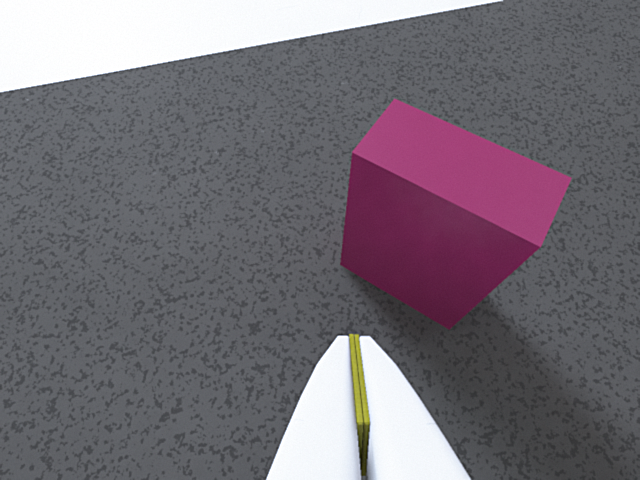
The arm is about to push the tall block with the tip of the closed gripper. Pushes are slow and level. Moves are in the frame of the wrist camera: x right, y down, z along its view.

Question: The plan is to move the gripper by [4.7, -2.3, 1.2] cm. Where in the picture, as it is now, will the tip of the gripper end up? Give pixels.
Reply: [481, 284]

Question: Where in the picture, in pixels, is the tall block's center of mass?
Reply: [426, 232]

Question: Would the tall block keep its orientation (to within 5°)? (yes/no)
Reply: no

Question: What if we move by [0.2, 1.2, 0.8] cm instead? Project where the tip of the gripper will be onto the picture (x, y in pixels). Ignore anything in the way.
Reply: [357, 384]
